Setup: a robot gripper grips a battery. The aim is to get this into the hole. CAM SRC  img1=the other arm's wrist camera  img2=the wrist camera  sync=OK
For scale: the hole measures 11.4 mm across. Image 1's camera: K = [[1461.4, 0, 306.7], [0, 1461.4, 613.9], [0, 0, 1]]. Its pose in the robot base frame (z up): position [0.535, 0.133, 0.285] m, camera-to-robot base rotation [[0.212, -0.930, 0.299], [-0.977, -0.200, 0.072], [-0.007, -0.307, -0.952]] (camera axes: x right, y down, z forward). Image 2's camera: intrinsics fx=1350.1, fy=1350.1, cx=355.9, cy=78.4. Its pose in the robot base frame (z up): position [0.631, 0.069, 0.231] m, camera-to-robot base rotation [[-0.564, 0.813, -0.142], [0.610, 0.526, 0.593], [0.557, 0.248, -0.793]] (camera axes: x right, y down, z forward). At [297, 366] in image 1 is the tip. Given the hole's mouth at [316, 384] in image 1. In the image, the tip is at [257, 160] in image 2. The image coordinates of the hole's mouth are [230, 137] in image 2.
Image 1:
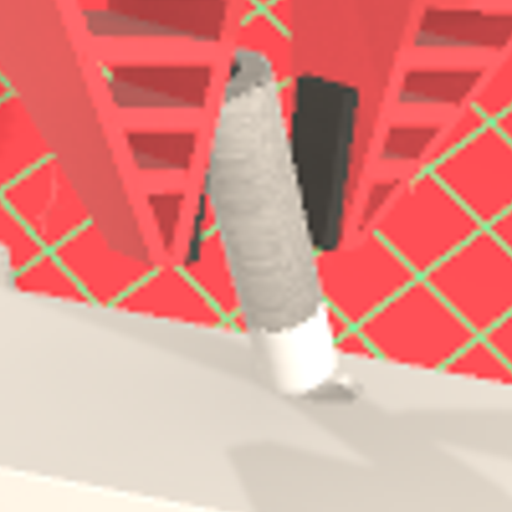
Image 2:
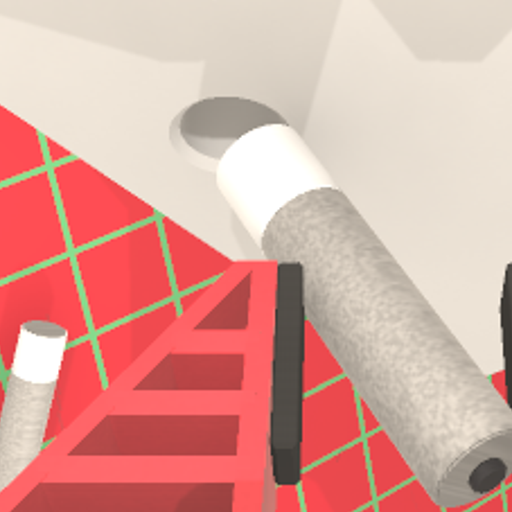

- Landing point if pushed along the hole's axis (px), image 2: [259, 141]
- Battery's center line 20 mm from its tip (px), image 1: [268, 247]
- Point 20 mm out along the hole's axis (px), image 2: [218, 291]
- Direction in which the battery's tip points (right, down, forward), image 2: [-0.50, -0.59, 0.64]
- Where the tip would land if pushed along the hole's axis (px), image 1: [295, 384]
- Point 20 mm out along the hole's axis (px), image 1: [339, 237]
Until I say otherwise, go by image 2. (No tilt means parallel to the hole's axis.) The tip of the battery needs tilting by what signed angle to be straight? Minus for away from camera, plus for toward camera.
+9°
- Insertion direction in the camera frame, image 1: [-0.14, 0.87, 0.47]
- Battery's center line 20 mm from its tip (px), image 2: [348, 285]
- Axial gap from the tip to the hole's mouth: 2.6 mm
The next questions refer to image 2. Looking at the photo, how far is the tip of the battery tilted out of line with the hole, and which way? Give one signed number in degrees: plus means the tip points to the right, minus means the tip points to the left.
-29°
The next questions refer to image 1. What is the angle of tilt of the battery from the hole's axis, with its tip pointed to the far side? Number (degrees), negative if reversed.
26
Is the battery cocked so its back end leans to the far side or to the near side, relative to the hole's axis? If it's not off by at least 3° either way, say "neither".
Near side
